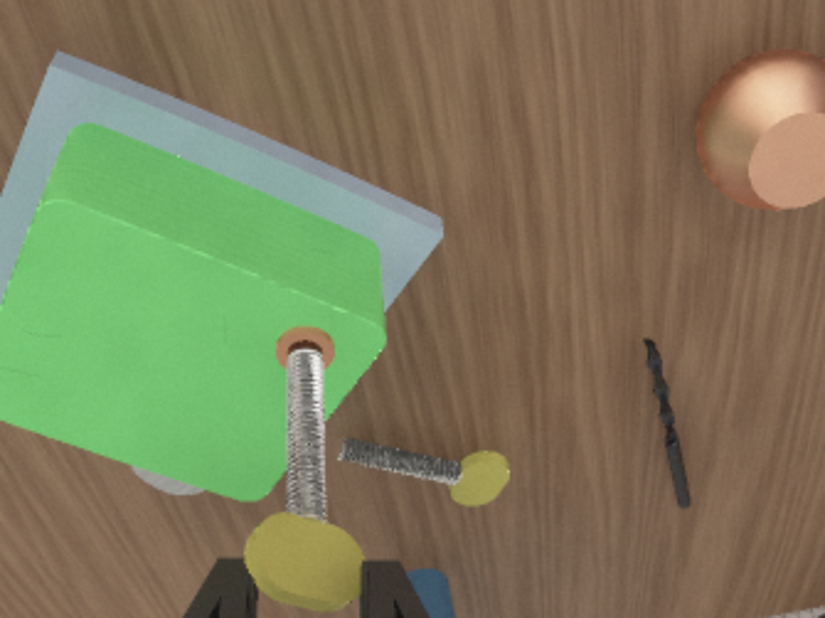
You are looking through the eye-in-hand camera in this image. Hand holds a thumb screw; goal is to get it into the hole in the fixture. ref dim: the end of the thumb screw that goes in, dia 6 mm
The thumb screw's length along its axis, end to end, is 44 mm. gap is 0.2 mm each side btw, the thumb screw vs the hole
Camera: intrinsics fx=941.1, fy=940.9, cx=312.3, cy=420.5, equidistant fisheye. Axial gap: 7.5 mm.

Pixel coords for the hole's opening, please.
[305, 353]
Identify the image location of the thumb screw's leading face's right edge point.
[323, 358]
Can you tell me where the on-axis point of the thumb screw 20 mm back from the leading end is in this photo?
[306, 460]
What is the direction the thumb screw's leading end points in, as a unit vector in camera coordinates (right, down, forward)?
[-0.01, -0.81, 0.59]
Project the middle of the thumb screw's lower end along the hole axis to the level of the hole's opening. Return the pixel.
[306, 328]
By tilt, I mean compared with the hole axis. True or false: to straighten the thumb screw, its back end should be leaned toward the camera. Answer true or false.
true
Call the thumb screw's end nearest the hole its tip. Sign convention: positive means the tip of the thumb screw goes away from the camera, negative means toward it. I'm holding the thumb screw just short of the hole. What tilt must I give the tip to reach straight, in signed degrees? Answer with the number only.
6.7
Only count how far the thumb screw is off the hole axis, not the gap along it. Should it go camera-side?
No.
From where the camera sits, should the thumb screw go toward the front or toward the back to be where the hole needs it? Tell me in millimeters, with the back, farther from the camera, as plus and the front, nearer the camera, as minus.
+5.9 mm
